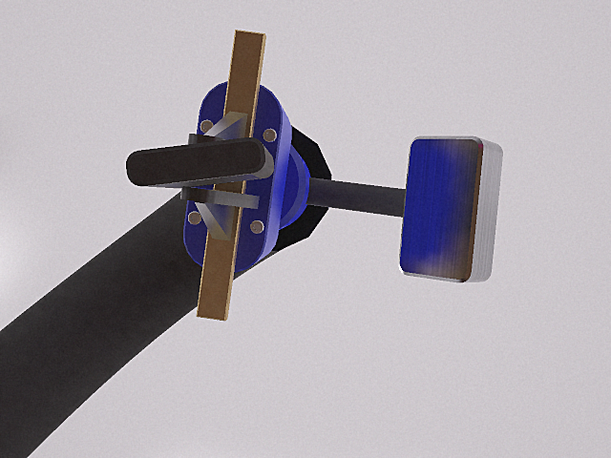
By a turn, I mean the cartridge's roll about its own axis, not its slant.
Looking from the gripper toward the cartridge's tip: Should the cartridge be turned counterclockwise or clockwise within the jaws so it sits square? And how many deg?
Counterclockwise, 14.9°

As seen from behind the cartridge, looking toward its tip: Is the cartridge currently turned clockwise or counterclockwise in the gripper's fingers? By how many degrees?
Clockwise, 14.9°

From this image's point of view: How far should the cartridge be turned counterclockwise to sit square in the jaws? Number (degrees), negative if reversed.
-14.9
